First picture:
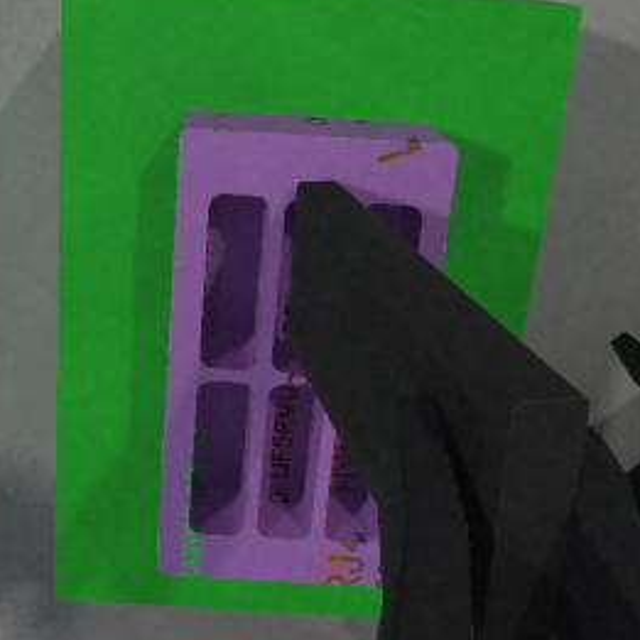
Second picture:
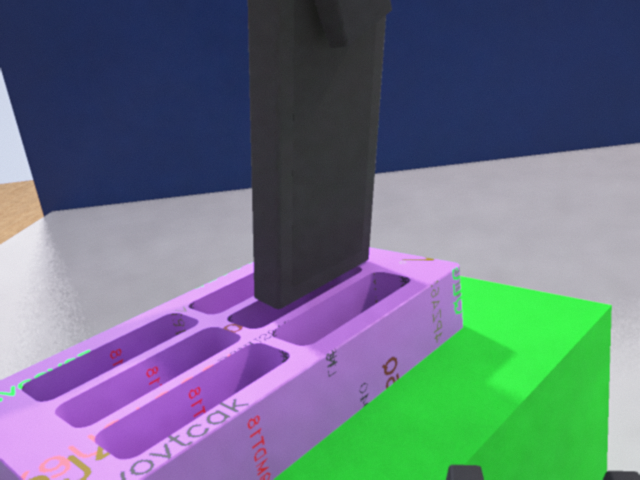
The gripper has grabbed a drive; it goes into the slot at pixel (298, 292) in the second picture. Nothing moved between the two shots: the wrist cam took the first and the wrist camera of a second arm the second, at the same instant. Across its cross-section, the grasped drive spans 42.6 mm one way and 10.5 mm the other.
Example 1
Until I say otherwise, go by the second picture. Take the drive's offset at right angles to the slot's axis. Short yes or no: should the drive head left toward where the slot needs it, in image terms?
Yes
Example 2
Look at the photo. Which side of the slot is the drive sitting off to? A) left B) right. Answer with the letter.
B
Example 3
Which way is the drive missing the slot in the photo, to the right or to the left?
It's missing it to the right.
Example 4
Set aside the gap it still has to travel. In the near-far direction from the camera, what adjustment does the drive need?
Move it nearer the camera.
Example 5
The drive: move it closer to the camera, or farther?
Closer
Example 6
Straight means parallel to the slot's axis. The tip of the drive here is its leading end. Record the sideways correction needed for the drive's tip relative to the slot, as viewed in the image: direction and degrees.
Right, 8°
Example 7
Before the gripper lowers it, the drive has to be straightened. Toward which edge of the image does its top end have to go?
Left
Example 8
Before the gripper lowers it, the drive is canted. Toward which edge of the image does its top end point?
Right
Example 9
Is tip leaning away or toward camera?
away
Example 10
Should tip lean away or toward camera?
toward
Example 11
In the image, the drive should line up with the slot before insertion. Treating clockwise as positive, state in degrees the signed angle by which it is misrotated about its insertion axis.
-2°
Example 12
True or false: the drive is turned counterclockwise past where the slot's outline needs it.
True
